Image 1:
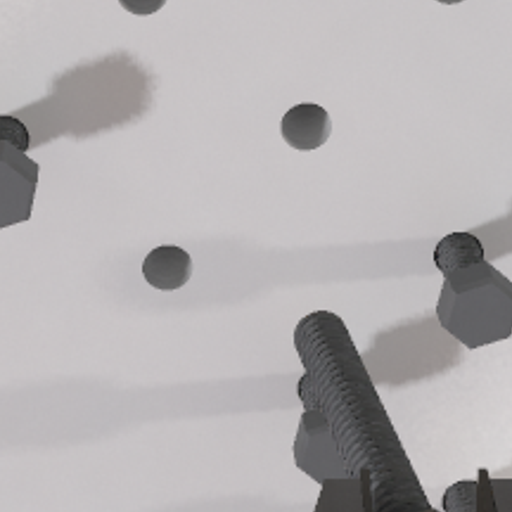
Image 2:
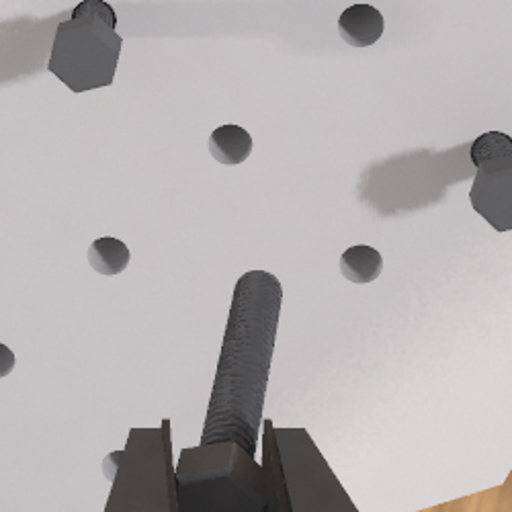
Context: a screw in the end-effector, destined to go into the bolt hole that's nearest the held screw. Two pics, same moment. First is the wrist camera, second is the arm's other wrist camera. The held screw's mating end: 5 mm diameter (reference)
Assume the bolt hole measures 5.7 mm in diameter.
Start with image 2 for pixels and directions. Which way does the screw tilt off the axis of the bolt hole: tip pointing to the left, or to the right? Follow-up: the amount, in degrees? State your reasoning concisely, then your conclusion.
Tip at (259, 289)
30 mm back along its center line: (225, 457)
If it were straight, that would be at (263, 460)
The difference has a component of 38.1 px to the left
At about 11.77 px/mm, that's 38.1 / 11.77 = 3.2 mm
Its back end leans asin(3.2 / 30) = 6° that way, so its tip points to the right
Answer: 6° right
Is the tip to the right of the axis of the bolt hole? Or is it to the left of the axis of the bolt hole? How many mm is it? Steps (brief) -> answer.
Tip at (259, 289), bolt hole at (230, 144)
Gap along the axis ≈ 41.9 mm
Pushed straight in, it lands at (254, 129)
Its miss has a component of 24.4 px to the right
Scale that way ≈ 7.88 px/mm
Offset = 24.4 / 7.88 = 3.1 mm
Answer: 3.1 mm right
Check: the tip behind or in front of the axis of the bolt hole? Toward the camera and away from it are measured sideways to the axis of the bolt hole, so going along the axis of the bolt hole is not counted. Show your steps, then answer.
Image 2: tip at (259, 289), bolt hole at (230, 144)
Image 1: tip at (319, 333), bolt hole at (306, 126)
Let g be the gap along the axis, d the offset away from image 2's camera, and s the offset to the right in image 2
s ≈ 3.1 mm
In image 2 it looks 14.8 mm out along the axis: 0.4 g + 0.92 d - 0.02 s = 14.8
In image 1 it looks 18.1 mm out along the axis: 0.4 g - 0.9 d - 0.18 s = 18.1
Solving: g = 42.0 mm, d = -2.1 mm
Answer: in front
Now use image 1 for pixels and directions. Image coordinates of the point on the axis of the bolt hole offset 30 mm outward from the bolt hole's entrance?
(337, 249)
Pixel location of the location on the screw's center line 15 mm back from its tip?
(358, 422)
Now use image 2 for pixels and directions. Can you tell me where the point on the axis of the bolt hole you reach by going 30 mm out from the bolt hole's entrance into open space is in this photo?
(229, 253)
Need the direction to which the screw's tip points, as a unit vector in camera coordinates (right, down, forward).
[0.19, -0.35, 0.92]
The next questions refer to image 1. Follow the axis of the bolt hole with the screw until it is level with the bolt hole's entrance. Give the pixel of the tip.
(278, 146)
